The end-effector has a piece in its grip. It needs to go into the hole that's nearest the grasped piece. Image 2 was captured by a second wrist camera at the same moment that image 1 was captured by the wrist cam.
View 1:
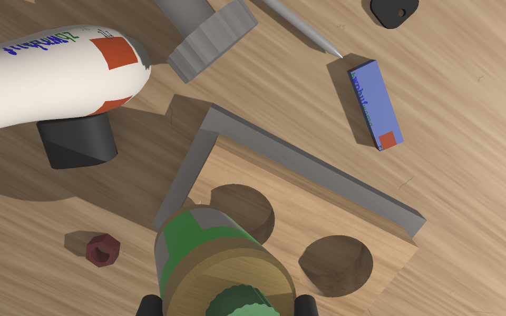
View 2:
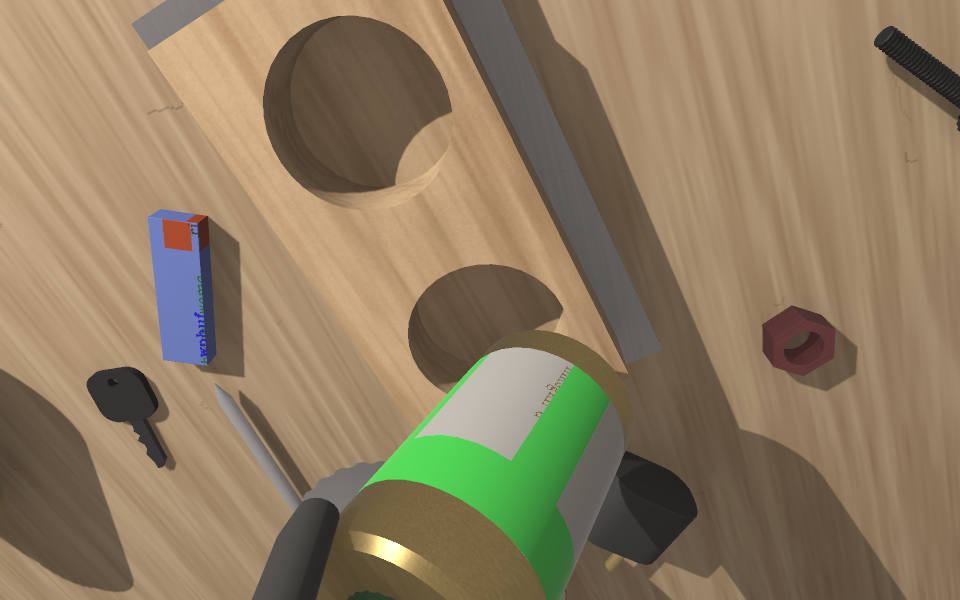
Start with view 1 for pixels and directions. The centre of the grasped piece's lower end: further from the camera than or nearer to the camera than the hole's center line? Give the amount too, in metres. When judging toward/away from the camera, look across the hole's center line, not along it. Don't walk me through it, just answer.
Further, 0.0072 m
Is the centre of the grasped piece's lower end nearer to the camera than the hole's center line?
No
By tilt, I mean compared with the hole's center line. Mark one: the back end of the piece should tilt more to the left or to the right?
left
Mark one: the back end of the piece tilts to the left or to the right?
right
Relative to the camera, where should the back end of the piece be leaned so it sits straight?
Away from the camera
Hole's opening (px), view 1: [234, 220]
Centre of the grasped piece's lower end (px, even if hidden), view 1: [196, 244]
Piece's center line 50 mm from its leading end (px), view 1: [219, 285]
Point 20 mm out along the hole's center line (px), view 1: [232, 240]
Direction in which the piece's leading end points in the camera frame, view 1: [-0.33, -0.06, 0.94]
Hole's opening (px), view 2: [488, 338]
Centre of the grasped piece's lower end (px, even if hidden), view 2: [554, 399]
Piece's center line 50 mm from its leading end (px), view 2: [463, 538]
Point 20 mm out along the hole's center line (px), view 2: [486, 378]
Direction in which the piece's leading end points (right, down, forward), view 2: [0.45, -0.43, 0.78]
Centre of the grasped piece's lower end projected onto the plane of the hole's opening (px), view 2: [549, 362]
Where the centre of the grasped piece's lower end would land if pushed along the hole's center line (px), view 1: [202, 225]
